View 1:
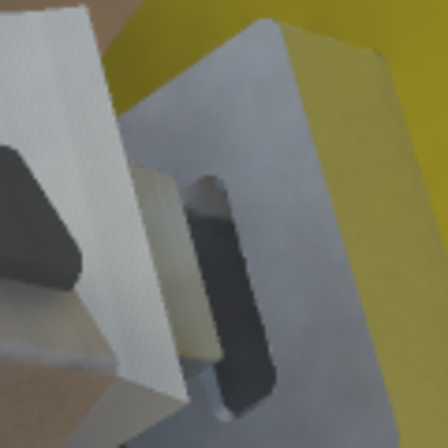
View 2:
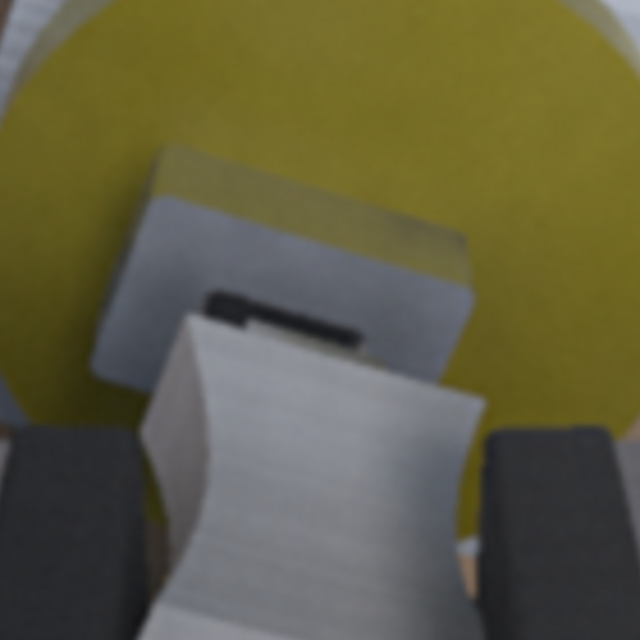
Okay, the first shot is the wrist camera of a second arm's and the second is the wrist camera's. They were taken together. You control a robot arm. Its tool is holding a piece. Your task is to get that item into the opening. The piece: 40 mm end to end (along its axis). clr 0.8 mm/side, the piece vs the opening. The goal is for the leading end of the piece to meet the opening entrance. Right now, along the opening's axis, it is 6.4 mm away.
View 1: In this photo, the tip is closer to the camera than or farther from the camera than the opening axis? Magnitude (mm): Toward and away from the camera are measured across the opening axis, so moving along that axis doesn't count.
Closer, 3.4 mm
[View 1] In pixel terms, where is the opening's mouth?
x=218, y=296
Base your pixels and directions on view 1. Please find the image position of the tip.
x=183, y=276
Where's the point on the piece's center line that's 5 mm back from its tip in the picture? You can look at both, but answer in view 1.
x=115, y=260
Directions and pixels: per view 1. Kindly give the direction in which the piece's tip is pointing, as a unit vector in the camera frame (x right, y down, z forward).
[0.73, 0.19, 0.66]
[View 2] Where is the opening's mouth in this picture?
x=280, y=334
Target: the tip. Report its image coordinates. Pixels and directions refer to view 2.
x=312, y=351
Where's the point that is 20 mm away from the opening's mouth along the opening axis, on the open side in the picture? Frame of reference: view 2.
x=276, y=485
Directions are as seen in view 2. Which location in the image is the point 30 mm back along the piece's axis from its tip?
x=312, y=607
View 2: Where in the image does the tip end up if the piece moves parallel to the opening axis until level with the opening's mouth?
x=312, y=307
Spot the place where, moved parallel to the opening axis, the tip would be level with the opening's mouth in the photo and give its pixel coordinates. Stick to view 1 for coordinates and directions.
x=266, y=295
